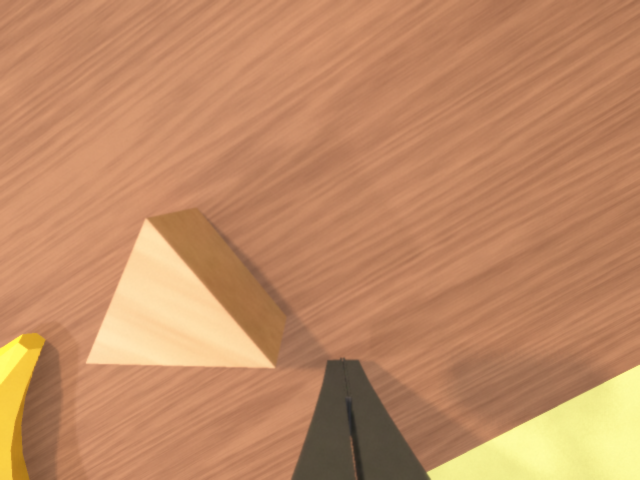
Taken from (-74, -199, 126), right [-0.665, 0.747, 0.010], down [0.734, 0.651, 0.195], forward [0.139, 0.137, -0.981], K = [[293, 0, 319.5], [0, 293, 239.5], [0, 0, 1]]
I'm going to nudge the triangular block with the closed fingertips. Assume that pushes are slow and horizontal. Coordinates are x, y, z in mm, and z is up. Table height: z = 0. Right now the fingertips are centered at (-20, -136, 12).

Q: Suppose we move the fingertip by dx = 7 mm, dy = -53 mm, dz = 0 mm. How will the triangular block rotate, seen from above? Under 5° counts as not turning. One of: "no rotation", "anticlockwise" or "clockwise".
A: anticlockwise
